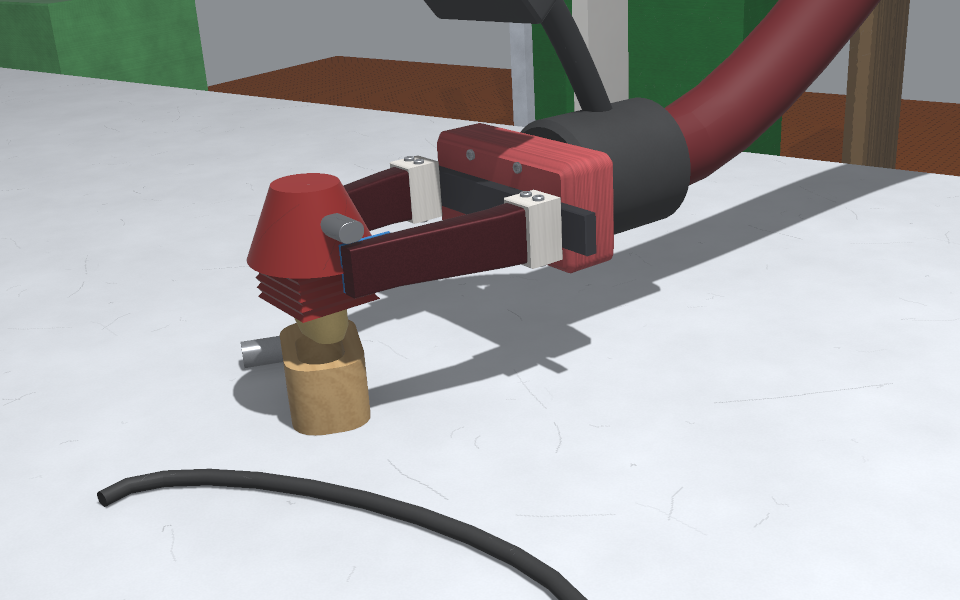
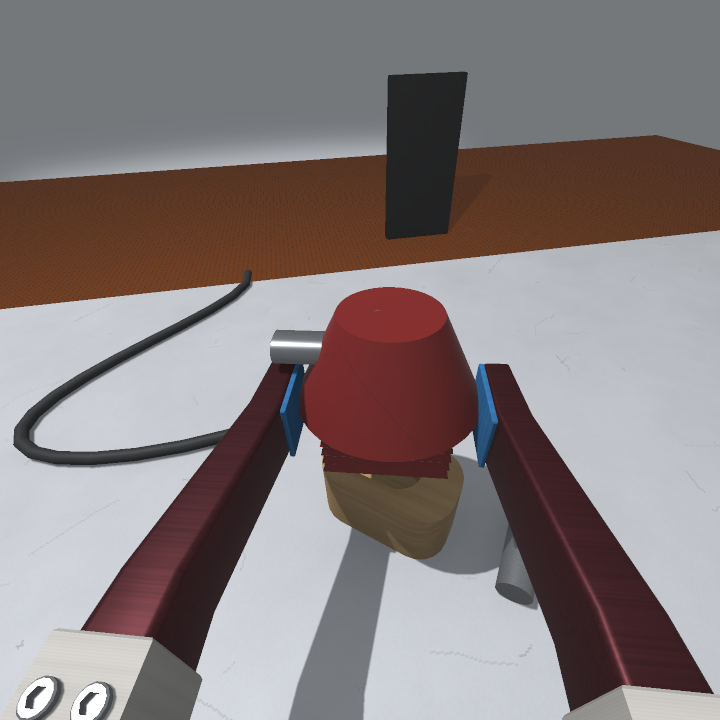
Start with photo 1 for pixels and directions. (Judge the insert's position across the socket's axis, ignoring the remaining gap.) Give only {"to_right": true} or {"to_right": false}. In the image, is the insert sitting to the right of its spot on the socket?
{"to_right": true}
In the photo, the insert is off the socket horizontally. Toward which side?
The right side
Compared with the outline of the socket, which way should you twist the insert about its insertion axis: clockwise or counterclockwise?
Twist it clockwise.
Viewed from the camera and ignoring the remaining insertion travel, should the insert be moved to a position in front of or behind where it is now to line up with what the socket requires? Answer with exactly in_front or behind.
in_front
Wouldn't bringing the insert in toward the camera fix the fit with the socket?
Yes
